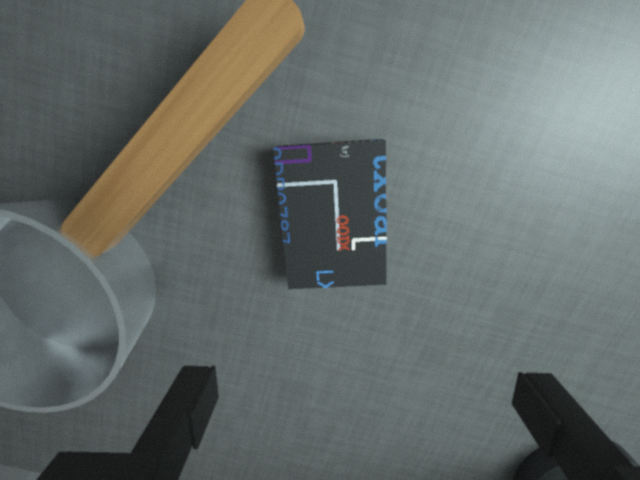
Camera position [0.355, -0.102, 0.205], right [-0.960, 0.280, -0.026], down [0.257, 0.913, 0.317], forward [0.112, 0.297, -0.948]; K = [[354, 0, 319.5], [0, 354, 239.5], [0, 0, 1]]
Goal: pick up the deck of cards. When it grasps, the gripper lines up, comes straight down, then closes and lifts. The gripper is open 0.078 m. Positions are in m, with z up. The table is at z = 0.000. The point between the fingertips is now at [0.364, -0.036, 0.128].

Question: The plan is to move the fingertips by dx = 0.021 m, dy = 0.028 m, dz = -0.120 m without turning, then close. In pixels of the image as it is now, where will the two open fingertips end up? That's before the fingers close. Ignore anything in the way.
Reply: [261, 289] and [388, 291]

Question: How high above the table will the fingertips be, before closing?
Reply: 0.008 m

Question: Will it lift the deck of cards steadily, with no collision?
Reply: No.

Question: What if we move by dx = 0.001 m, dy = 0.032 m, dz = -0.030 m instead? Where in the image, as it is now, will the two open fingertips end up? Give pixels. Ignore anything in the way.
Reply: [270, 394] and [481, 399]

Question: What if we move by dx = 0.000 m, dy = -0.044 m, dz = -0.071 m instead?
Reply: [230, 180] and [417, 182]

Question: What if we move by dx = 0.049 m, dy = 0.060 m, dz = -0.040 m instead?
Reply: [191, 450] and [370, 455]
